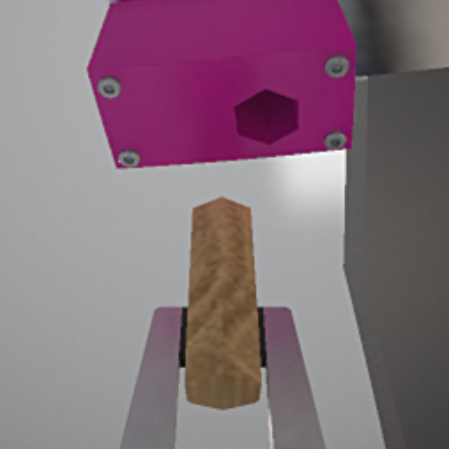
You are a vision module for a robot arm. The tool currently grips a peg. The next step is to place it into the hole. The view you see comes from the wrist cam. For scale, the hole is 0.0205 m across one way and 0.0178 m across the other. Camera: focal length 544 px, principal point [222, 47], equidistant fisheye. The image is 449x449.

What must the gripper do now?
Swing the peg's tail end 3° away from the camera, pivoting on its tip. Twist it 6° counterclockwise, as seen from its tail end. Move the peg 15 mm right and 30 mm towards the camera. Then slide it straight in.
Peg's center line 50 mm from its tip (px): [222, 362]
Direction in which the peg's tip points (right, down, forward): [-0.01, -0.48, 0.87]
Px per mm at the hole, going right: 3.6
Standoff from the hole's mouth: 10 mm
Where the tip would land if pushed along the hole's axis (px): [221, 194]
